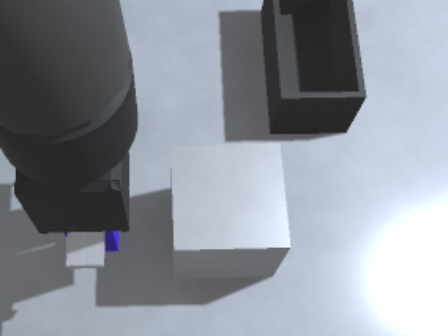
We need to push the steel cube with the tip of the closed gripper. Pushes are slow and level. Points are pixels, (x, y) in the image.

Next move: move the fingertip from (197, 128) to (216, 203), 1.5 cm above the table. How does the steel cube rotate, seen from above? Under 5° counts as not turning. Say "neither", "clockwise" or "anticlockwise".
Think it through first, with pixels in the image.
In the image, it goes mostly down.
The center of mass is at (224, 214). Projected to the push's height, it's at (222, 223).
The push's line passes through the center of mass.
Pushing down, through the center of mass, slides it with almost no turn.
Answer: neither
